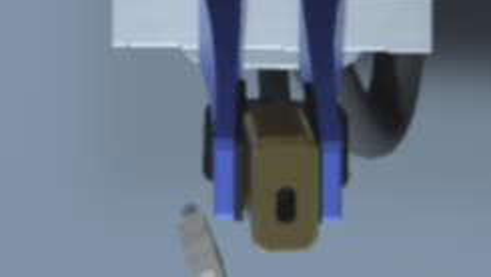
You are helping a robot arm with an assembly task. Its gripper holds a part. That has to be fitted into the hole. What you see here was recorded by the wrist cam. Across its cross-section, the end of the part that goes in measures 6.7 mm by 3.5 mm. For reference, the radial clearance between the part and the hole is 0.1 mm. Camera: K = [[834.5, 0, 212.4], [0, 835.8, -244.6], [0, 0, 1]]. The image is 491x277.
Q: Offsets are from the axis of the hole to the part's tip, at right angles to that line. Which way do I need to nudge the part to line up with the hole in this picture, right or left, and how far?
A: Right, 19 mm
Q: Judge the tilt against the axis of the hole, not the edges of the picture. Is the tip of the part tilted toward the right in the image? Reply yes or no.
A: no
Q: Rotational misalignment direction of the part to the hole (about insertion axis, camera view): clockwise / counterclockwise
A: counterclockwise
